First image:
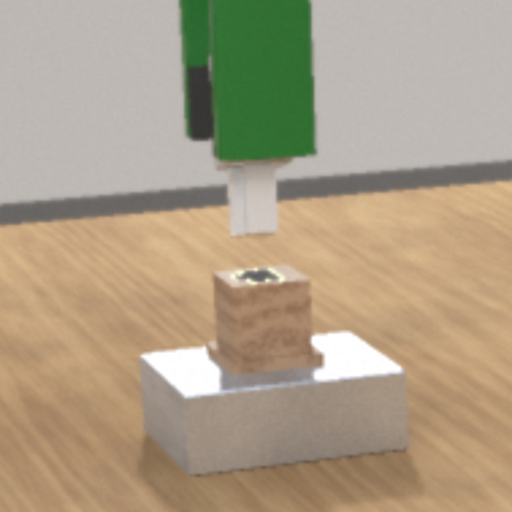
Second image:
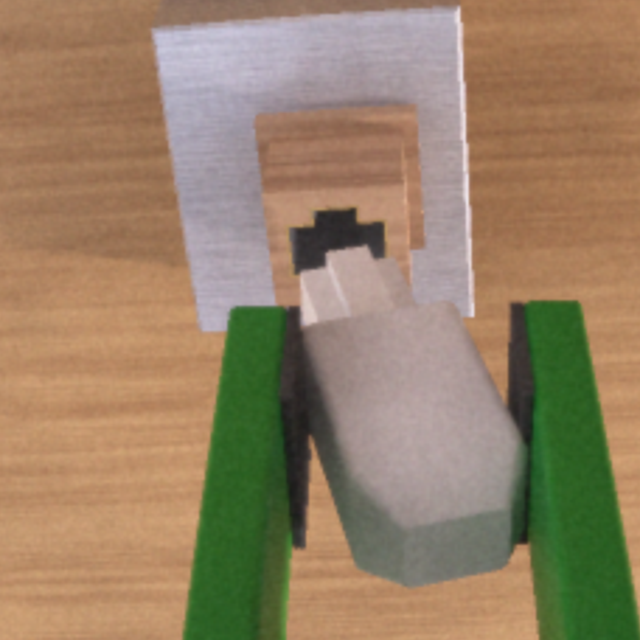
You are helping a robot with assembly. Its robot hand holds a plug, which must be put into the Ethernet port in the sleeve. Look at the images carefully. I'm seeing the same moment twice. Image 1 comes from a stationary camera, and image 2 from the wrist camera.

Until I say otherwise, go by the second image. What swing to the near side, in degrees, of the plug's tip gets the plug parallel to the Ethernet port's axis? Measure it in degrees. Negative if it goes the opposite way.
-2

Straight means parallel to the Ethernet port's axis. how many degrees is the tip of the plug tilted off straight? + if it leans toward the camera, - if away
+2°

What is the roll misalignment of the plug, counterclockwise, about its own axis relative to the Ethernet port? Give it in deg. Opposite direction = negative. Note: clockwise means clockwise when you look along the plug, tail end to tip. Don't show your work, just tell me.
-3

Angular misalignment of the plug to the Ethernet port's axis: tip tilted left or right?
left
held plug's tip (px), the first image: (257, 235)
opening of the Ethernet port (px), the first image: (261, 275)
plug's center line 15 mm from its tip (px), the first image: (254, 166)
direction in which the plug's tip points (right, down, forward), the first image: [0.05, 1.00, 0.00]
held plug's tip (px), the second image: (347, 285)
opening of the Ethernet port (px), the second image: (338, 248)
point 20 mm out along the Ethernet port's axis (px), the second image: (333, 338)
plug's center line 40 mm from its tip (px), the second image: (440, 508)
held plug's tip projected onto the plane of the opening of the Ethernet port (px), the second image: (349, 248)
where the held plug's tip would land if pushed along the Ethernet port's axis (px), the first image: (259, 274)

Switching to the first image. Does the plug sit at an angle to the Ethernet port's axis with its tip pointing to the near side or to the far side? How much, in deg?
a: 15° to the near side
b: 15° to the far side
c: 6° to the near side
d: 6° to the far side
a

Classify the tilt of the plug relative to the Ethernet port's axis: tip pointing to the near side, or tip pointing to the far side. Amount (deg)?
near side, 15°
